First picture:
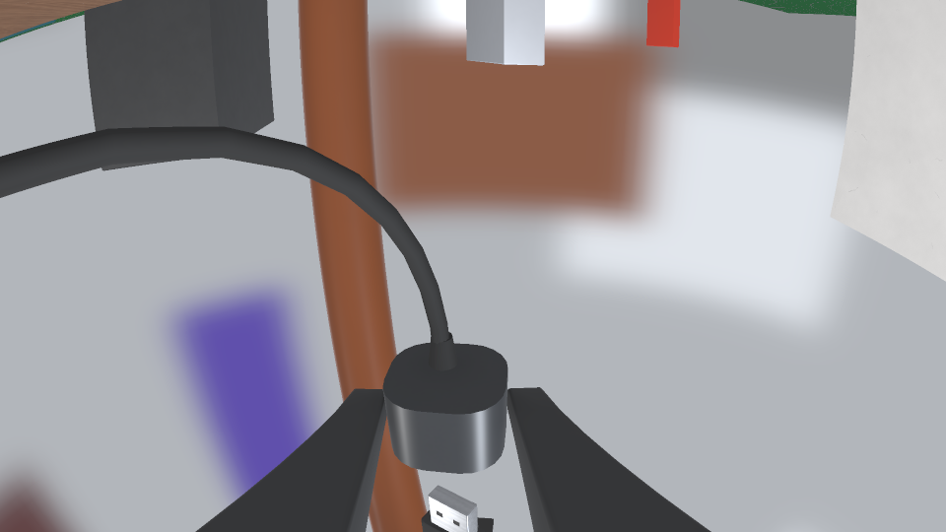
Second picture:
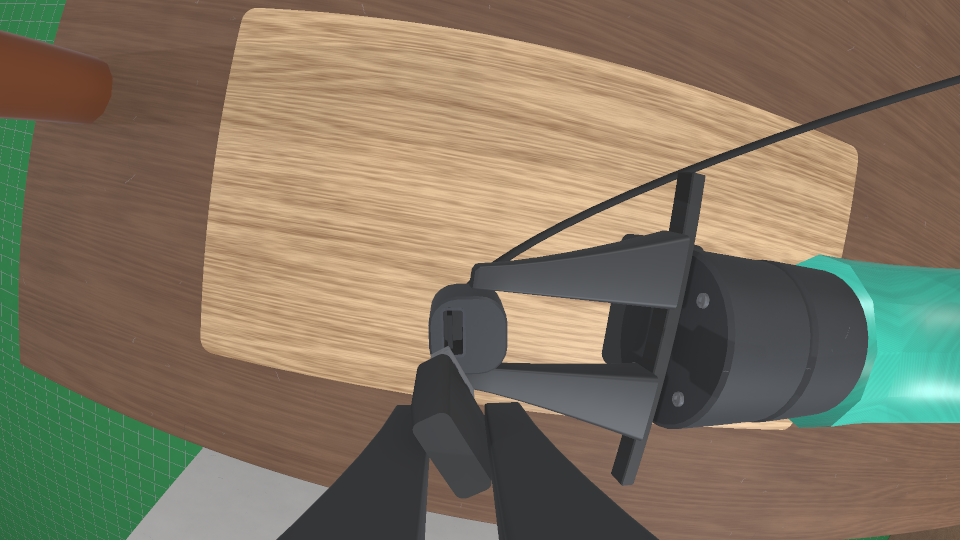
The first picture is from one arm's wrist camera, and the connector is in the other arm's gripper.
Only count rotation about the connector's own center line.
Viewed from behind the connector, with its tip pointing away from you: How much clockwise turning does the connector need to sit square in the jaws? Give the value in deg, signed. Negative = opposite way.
27

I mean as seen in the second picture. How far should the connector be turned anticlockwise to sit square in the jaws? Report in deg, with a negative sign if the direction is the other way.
-27

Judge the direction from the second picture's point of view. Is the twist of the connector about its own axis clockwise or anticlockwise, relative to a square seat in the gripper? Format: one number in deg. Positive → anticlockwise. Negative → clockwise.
27
